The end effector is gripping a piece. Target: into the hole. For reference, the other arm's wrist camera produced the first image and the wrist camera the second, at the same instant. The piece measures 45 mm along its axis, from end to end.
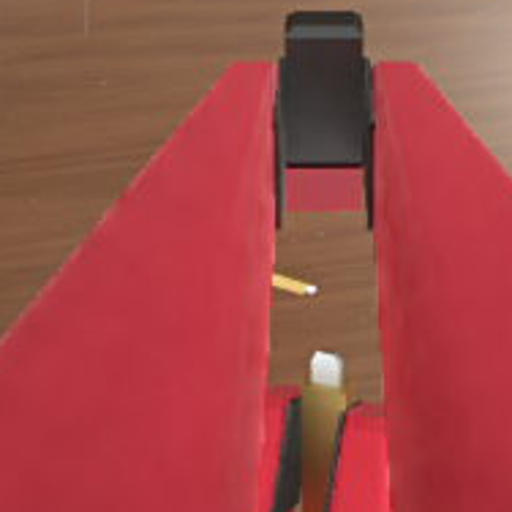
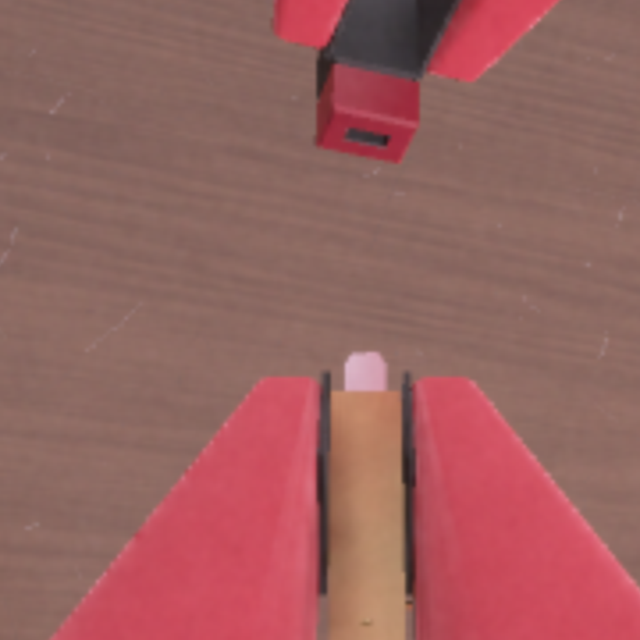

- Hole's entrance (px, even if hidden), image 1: (324, 197)
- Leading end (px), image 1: (326, 352)
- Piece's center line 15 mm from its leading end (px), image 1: (326, 440)
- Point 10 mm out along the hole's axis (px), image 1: (324, 265)
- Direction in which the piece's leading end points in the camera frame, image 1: [0.00, -0.93, -0.37]
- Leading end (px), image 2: (365, 355)
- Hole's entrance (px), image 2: (367, 137)
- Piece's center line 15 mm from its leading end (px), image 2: (366, 500)
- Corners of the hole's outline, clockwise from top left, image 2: (349, 128), (389, 136), (384, 147), (344, 139)
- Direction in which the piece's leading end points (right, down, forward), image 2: [-0.02, -0.84, 0.54]
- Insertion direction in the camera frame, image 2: [-0.01, -0.84, 0.54]
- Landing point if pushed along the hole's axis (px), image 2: (365, 149)
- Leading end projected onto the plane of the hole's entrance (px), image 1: (326, 190)
